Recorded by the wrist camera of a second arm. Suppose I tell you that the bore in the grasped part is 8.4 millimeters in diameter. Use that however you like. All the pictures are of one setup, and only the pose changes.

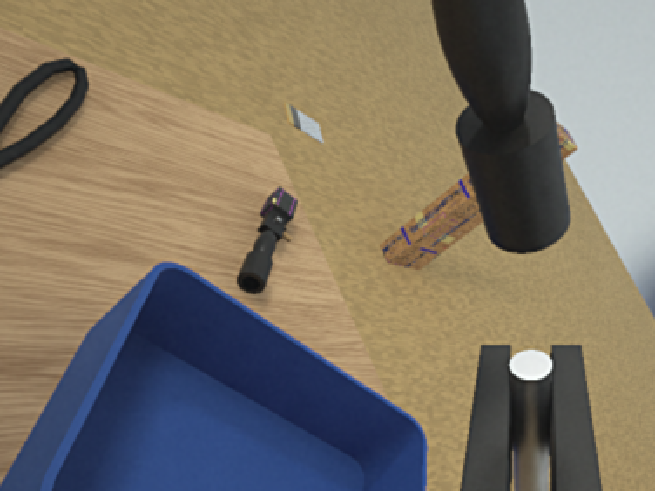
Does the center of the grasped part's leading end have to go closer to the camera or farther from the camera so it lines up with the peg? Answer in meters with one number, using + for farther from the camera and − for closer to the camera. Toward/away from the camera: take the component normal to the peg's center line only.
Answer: -0.0018
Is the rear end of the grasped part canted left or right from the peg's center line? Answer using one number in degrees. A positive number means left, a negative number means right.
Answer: 9.2
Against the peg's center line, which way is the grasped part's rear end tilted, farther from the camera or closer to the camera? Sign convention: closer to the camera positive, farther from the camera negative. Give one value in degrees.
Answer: 12.9

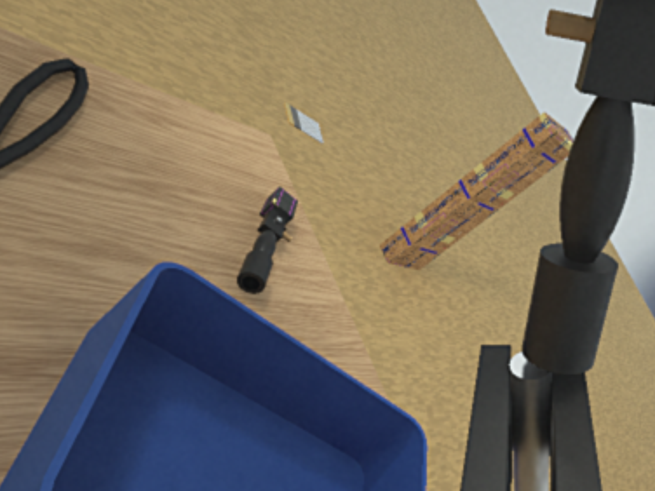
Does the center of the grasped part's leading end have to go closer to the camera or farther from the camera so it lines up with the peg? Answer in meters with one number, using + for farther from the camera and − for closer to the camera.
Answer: 0.0006
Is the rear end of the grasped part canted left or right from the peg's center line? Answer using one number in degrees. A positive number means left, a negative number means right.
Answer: -9.6
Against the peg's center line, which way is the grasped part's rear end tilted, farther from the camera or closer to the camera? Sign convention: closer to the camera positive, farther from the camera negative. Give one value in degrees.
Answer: -16.1

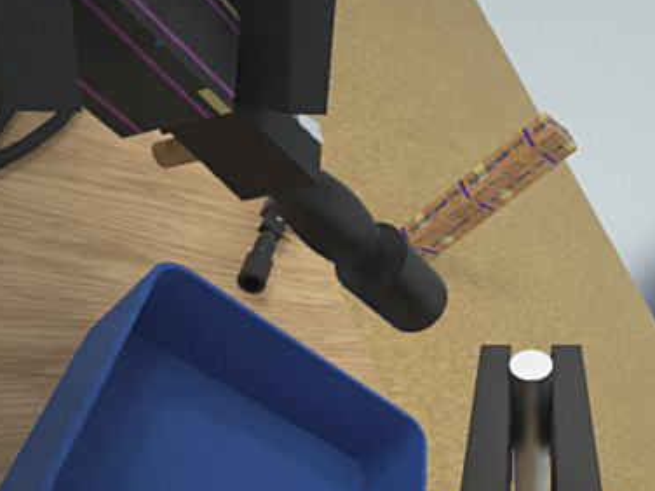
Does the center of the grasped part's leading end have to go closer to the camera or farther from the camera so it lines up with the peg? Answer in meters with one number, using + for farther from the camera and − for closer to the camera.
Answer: -0.0159
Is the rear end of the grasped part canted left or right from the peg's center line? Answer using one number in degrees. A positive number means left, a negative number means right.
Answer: 17.1
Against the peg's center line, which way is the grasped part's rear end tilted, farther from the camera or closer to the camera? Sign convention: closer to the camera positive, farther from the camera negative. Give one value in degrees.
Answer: 26.3

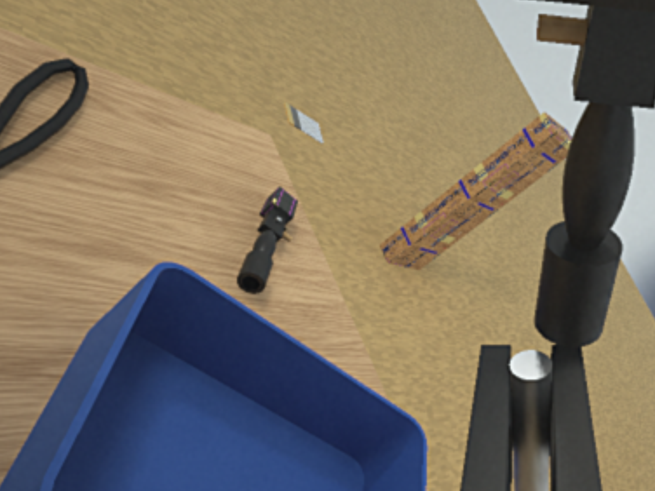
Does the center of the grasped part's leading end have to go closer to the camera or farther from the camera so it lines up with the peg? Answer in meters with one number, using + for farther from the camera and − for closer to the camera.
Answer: -0.0090
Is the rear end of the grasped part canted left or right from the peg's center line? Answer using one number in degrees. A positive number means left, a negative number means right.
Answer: -6.0
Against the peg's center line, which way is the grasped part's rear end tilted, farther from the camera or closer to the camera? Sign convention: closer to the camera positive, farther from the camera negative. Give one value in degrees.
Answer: 0.9

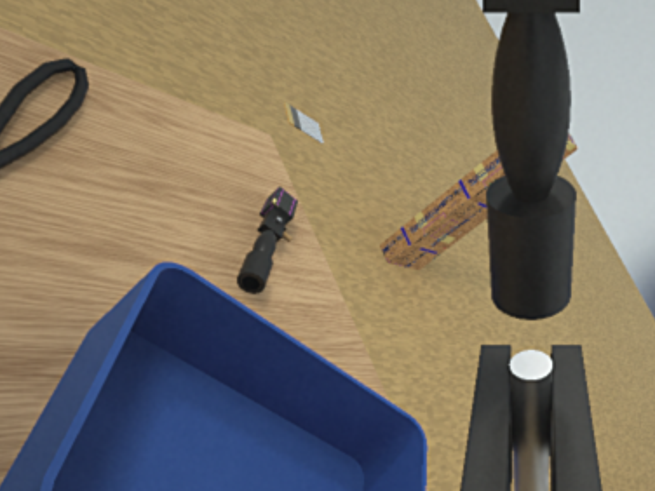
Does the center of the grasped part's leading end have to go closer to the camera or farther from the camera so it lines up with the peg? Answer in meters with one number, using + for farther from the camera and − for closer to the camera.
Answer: 0.0000
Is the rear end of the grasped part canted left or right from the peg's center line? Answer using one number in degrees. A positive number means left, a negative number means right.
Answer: 0.0
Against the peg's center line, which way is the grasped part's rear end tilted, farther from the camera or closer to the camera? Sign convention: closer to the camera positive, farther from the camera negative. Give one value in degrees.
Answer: 0.0
